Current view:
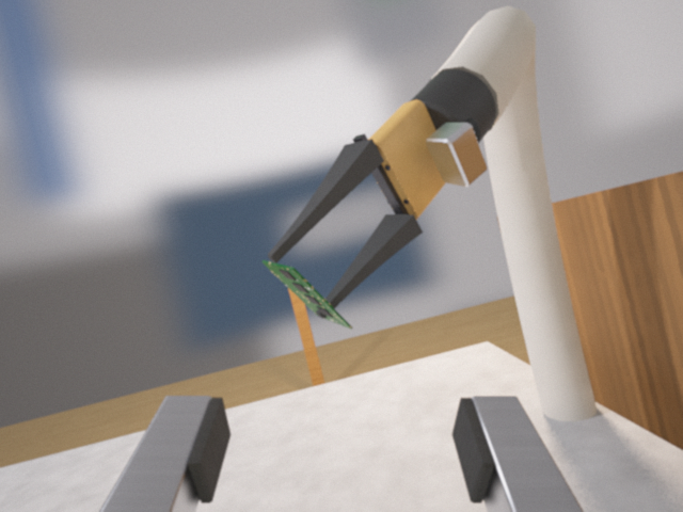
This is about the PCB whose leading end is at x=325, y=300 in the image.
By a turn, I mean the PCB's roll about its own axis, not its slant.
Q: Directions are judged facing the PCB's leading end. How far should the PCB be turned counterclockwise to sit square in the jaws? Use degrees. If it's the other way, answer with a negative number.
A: -5
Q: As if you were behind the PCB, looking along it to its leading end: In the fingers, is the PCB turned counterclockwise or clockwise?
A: clockwise
